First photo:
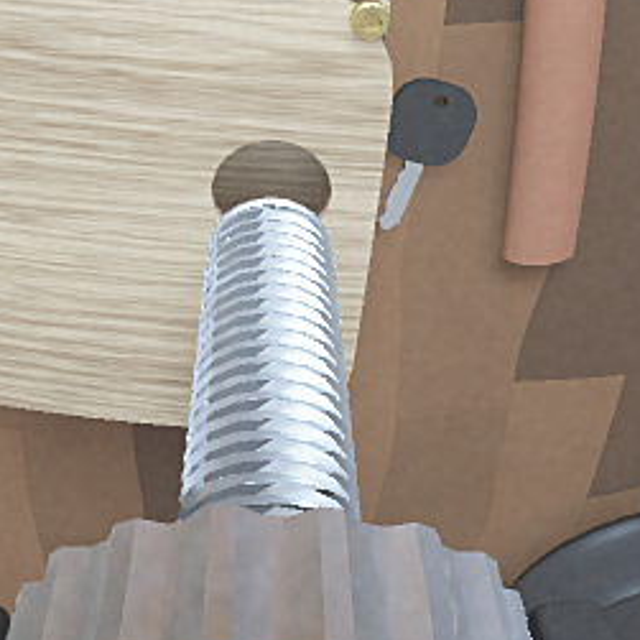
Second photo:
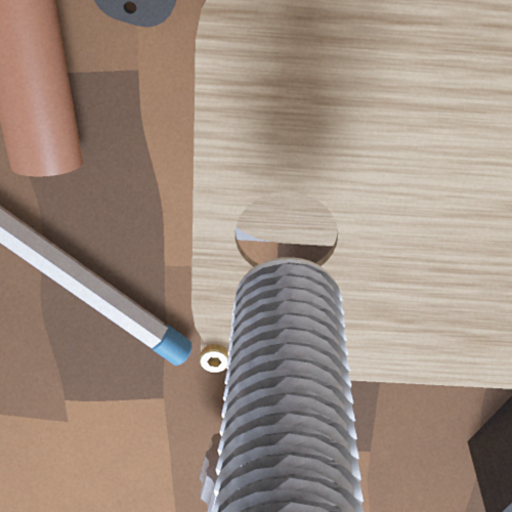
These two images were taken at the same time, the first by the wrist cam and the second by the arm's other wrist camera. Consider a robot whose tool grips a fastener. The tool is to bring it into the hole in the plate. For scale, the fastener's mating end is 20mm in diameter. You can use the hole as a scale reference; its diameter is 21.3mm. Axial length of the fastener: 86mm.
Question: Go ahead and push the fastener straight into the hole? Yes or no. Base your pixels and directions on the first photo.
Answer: No. Move the fastener 0.6 mm away from the camera. Then push it straight in.
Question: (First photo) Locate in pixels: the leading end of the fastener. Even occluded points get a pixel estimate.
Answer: [269, 246]
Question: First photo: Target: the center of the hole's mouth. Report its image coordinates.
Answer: [271, 192]
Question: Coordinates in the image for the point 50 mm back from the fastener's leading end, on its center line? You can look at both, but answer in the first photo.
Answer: [269, 482]
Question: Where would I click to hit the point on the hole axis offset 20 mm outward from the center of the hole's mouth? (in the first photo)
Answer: [271, 255]
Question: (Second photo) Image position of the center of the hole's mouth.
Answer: [286, 235]
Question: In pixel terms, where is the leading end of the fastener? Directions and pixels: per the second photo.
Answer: [287, 297]
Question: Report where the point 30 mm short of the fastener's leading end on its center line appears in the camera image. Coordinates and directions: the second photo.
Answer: [287, 436]
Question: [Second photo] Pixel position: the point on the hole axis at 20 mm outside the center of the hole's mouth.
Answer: [286, 301]
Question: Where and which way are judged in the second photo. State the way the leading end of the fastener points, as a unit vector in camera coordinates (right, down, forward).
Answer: [0.00, -0.44, 0.90]
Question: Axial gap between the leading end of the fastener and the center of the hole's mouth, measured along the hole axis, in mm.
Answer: 18.4 mm
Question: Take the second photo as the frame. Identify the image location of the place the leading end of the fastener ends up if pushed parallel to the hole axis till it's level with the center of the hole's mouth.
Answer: [287, 238]
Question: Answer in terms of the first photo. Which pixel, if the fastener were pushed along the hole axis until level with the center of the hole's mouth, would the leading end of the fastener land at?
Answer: [269, 190]
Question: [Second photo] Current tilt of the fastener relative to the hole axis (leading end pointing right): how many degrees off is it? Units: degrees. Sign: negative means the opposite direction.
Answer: 0
